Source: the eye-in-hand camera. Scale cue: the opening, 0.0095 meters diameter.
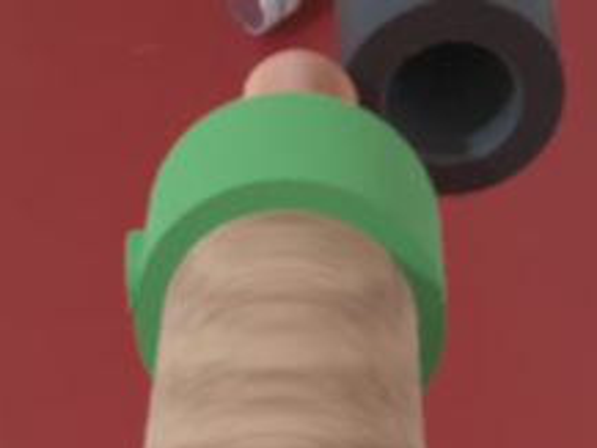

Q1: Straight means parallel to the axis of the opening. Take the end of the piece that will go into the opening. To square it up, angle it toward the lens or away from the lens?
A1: Toward the lens
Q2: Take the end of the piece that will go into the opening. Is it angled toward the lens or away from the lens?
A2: Away from the lens
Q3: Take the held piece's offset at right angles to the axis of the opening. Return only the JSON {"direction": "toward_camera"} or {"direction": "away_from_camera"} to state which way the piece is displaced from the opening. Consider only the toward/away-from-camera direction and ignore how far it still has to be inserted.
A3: {"direction": "toward_camera"}
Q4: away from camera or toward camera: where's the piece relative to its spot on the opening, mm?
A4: toward camera, 1 mm
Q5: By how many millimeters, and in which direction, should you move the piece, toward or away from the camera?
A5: 1 mm away from the camera
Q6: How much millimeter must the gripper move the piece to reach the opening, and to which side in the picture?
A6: 11 mm to the right
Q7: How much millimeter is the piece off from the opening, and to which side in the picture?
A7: 11 mm to the left
